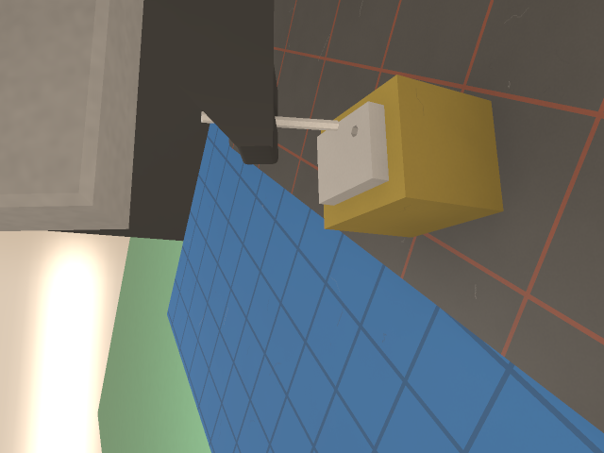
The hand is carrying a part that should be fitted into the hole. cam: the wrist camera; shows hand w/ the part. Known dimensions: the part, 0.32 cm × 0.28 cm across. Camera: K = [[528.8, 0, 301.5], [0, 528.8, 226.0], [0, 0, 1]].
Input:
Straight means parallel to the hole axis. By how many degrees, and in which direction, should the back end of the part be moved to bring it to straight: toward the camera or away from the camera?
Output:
12°, toward the camera

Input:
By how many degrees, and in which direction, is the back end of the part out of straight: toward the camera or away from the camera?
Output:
12°, away from the camera

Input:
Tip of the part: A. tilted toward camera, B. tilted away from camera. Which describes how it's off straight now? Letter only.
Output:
A

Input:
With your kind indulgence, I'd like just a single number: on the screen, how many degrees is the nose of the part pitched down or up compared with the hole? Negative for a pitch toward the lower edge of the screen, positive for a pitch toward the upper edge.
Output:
+7°

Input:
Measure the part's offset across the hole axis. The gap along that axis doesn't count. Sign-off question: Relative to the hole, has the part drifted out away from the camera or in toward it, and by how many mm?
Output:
In toward the camera, 8 mm
